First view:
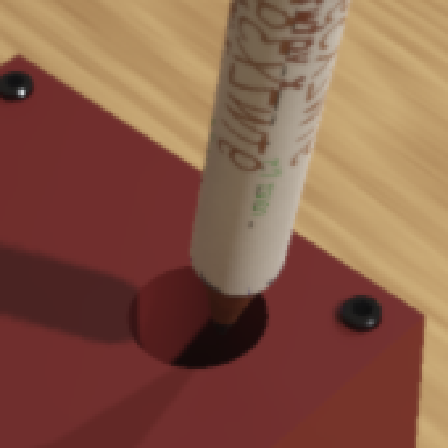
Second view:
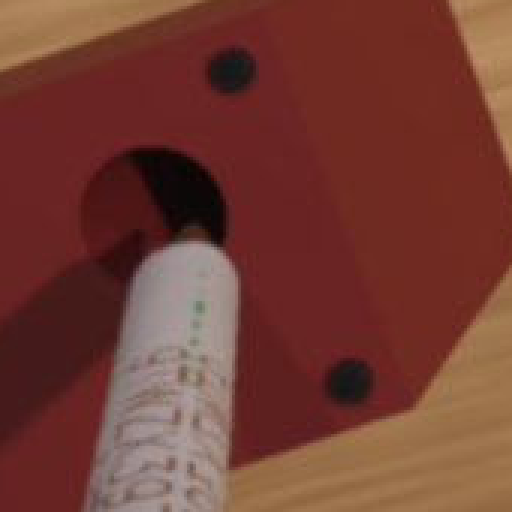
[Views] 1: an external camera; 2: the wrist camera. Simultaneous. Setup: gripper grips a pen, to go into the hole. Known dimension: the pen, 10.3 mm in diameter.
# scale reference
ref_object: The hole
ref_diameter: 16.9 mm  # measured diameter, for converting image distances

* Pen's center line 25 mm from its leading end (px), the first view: [240, 234]
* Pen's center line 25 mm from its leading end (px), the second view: [182, 306]
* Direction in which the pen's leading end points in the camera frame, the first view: [-0.12, 0.49, 0.86]
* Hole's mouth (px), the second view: [153, 218]
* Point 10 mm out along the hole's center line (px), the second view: [115, 246]
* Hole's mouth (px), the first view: [198, 315]
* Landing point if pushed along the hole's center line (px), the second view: [203, 216]
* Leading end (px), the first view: [221, 330]
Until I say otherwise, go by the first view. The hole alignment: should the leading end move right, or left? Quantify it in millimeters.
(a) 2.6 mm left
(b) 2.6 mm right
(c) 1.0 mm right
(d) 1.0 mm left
a
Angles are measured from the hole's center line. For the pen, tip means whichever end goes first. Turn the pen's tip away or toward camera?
toward
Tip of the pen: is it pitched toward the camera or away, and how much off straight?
Away, 18.3°
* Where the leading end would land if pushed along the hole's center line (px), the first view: [221, 345]
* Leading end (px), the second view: [194, 223]
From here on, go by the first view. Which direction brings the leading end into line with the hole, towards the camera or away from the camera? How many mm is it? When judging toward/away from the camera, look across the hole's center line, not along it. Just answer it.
5.0 mm away
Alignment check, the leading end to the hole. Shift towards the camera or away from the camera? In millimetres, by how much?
5.0 mm away
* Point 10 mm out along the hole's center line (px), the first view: [195, 257]
